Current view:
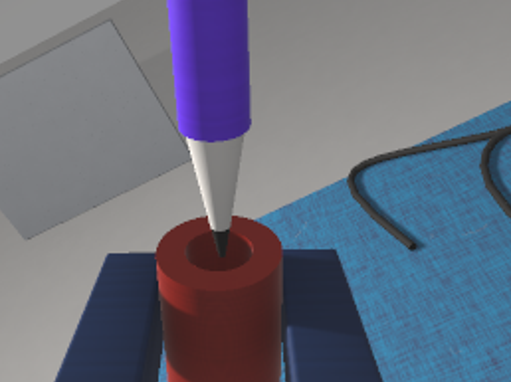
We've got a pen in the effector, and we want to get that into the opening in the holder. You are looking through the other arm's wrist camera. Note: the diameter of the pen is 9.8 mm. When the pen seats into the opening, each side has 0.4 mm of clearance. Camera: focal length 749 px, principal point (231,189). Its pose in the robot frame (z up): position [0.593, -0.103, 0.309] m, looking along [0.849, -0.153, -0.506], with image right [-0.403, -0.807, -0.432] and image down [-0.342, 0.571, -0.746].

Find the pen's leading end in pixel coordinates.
(222,255)
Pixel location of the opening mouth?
(219,250)
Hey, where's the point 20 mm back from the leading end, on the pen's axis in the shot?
(215,138)
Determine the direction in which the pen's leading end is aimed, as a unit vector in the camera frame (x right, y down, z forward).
[0.04, 0.85, 0.53]
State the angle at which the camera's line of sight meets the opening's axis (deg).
54
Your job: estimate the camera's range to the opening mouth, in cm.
11.6 cm
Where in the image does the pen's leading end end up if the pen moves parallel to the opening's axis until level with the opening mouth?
(222,262)
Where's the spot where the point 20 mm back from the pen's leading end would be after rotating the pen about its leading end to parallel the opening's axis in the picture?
(217,138)
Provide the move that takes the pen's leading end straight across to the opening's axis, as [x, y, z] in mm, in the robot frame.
[3.0, -0.9, 0.1]
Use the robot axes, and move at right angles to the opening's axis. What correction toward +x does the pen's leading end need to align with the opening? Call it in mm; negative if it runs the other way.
3.0
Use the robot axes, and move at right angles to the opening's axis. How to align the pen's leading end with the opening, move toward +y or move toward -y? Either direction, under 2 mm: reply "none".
none
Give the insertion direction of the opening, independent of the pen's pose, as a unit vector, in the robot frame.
[0.15, 0.38, -0.91]
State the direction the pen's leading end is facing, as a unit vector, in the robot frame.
[0.15, 0.37, -0.92]
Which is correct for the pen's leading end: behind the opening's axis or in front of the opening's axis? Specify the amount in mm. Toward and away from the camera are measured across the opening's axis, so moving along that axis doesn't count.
3.1 mm in front
